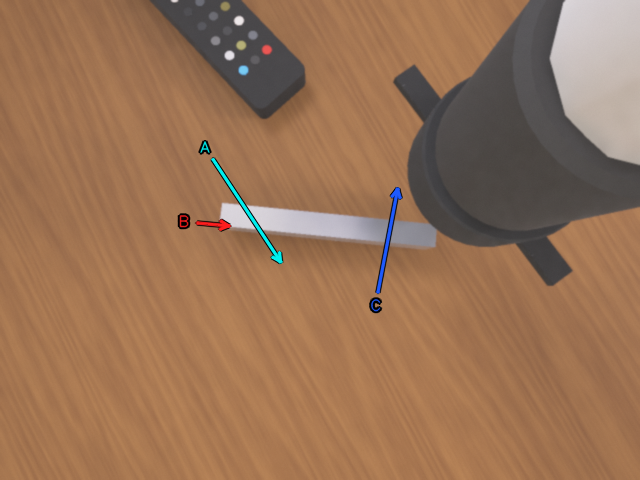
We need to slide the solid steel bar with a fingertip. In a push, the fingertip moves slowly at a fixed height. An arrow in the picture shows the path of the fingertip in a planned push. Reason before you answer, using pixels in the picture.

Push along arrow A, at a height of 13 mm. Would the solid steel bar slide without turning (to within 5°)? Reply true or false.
Center of mass: [327, 227]
Path: [213, 159] to [280, 261]
Looking along the push, its line passes 44 mm right of the center of mass.
Pushing on the right turns it counterclockwise.
Answer: false
